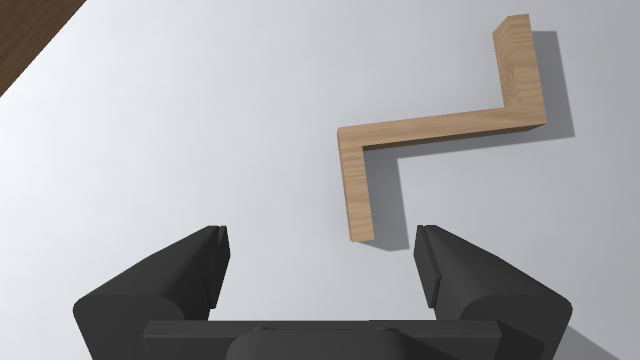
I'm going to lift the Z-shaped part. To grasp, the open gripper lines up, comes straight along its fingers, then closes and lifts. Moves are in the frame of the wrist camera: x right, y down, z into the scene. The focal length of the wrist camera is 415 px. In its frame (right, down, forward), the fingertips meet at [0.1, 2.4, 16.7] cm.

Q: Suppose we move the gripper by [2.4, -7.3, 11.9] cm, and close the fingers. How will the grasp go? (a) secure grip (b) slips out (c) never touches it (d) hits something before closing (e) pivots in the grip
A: c

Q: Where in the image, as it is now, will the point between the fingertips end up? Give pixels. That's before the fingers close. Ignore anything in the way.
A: [355, 108]

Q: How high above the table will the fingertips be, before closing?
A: 4.8 cm

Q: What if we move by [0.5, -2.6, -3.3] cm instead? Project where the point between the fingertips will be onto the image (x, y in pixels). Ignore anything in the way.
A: [338, 174]

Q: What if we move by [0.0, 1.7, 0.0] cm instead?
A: [321, 283]
